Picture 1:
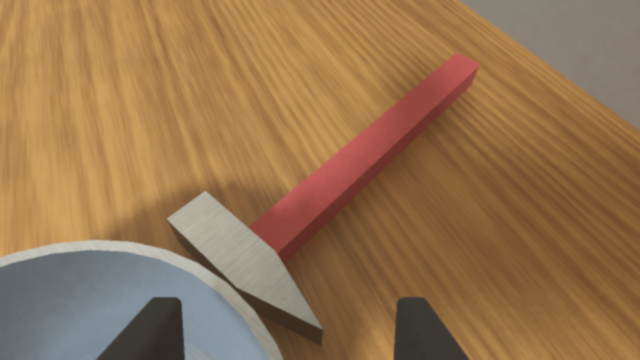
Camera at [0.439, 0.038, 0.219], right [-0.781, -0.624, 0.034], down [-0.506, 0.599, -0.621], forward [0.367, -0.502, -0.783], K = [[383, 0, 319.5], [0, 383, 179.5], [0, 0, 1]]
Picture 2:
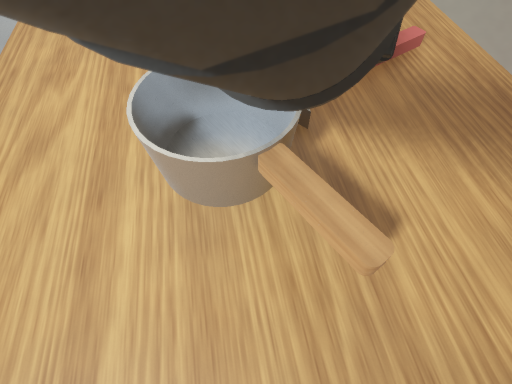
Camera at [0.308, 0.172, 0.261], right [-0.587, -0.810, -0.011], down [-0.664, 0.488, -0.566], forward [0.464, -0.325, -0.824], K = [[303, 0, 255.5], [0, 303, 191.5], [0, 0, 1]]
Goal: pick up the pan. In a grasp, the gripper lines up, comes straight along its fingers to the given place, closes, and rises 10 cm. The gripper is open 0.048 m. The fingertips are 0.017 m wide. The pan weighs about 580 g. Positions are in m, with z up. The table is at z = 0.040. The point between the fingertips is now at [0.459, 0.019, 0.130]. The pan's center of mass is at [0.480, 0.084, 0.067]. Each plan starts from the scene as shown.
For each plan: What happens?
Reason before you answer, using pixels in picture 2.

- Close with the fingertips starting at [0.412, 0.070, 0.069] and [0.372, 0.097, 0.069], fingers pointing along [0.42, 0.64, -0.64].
Open fingertips: [285, 178] and [292, 233]
Their height above the table: 0.029 m
Way in: a finger hits the pan at [360, 213].
Answer: A finger hits the pan on the way in.

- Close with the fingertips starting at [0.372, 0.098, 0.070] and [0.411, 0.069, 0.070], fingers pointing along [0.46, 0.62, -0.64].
Open fingertips: [291, 233] and [287, 178]
Their height above the table: 0.030 m
Way in: a finger hits the pan at [363, 217].
Answer: A finger hits the pan on the way in.
